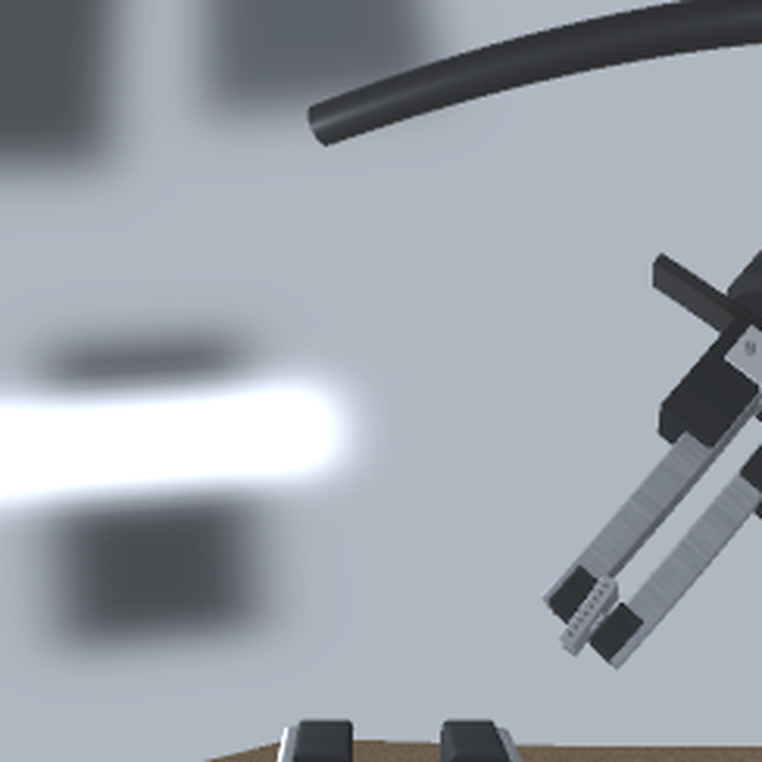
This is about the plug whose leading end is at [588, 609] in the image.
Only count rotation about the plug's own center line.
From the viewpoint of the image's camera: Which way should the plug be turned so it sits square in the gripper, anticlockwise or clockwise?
Clockwise

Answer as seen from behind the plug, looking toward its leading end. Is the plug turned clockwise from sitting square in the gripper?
Yes

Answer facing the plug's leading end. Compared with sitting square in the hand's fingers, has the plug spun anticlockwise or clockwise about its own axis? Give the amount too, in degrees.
Anticlockwise, 6°

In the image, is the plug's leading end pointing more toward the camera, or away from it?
Toward

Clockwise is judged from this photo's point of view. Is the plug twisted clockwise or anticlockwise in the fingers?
Anticlockwise
